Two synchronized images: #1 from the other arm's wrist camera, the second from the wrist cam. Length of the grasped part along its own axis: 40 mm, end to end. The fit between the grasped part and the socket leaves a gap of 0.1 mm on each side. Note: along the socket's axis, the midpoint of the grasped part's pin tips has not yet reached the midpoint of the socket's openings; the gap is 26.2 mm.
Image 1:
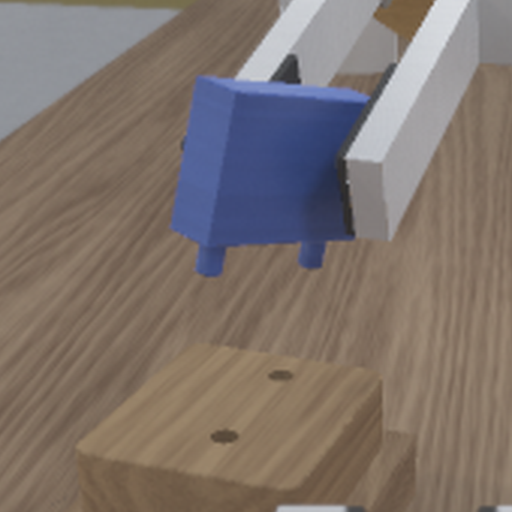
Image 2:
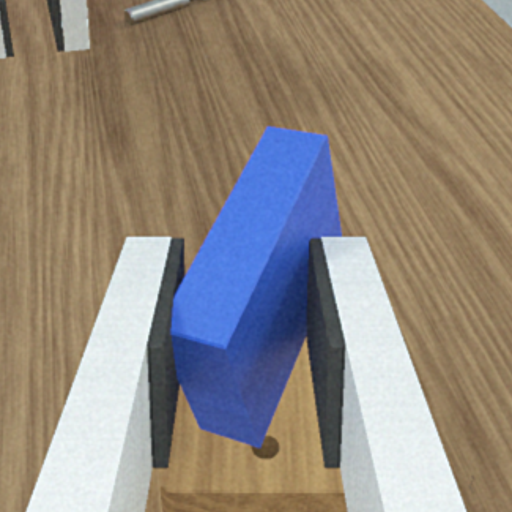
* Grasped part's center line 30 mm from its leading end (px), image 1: (287, 135)
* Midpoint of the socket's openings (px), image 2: (264, 389)
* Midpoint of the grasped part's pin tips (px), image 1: (260, 270)
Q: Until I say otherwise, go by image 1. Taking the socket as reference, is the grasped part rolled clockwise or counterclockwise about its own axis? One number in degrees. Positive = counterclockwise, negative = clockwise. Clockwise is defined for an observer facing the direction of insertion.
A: -24
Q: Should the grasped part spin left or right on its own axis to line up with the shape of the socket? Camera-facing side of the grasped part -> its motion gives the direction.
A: Right
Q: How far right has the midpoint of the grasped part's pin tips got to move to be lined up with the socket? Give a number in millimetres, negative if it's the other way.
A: -2.6
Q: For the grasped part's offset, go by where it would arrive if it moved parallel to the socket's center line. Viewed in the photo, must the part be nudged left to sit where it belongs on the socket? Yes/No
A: Yes
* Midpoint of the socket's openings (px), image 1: (254, 404)
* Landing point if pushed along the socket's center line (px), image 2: (279, 438)
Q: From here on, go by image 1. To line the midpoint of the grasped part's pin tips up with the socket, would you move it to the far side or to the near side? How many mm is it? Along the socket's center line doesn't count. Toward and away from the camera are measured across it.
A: Near side, 13.3 mm
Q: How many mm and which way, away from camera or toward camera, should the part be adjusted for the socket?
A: 13.3 mm toward the camera.
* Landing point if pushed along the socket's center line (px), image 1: (264, 377)
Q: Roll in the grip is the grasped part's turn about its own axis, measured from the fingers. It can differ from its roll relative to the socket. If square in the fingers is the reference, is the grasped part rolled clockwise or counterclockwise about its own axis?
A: Clockwise
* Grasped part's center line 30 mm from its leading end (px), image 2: (258, 259)
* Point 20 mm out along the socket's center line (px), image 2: (265, 327)
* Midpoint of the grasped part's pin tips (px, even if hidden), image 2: (283, 355)
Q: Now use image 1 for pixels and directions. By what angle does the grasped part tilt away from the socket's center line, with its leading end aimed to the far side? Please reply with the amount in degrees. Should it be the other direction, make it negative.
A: -4
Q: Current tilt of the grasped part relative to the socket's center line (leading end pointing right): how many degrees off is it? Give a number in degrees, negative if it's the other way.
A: -13
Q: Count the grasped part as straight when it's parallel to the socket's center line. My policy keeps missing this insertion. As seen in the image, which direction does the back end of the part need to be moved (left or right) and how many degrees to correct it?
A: Left, 13 degrees
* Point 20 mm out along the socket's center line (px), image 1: (250, 320)
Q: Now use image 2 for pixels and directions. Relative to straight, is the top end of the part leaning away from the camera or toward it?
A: It leans 10 degrees toward the camera.
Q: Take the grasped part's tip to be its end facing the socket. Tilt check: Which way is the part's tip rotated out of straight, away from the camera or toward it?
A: The tip is rotated 10° away from the camera.
